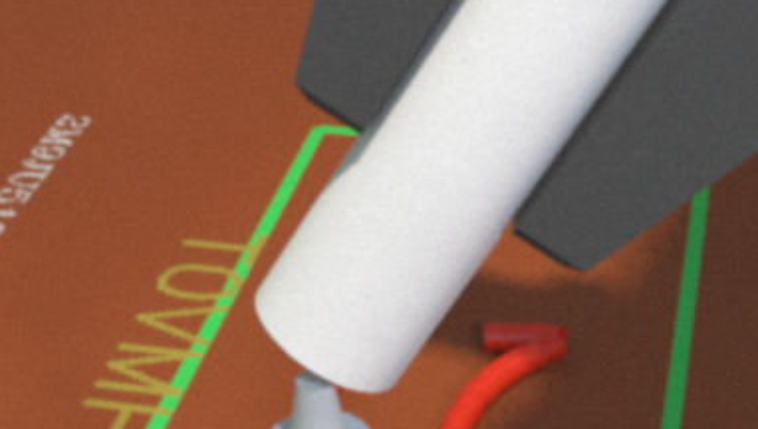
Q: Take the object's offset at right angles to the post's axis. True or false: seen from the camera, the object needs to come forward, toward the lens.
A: False
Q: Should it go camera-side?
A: No.
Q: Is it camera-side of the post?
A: Yes.
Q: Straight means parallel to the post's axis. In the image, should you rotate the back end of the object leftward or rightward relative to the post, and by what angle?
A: Leftward, 34°
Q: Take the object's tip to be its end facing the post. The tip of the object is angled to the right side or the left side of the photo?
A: It is angled to the left side.
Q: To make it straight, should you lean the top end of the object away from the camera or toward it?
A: toward
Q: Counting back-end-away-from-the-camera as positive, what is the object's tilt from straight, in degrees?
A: 4 degrees
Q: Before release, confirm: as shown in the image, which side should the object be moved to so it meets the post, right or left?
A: Left
